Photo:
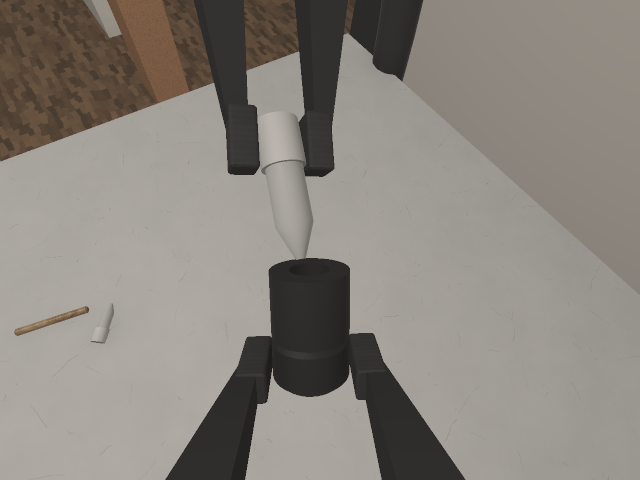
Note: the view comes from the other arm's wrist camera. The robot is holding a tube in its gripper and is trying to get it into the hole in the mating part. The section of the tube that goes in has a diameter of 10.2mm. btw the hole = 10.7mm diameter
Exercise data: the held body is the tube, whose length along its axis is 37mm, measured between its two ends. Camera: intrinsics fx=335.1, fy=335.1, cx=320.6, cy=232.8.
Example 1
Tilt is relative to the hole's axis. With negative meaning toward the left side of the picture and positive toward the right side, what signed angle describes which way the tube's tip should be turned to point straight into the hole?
-9.4°
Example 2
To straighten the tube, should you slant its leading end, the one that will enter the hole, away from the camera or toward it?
away
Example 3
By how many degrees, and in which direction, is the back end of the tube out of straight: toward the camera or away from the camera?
18.4°, away from the camera
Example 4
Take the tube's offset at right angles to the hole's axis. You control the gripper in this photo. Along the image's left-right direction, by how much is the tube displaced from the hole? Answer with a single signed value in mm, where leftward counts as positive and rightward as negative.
+2.2 mm
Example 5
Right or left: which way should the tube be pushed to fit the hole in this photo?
It should be pushed to the right.
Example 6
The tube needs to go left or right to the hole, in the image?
Right
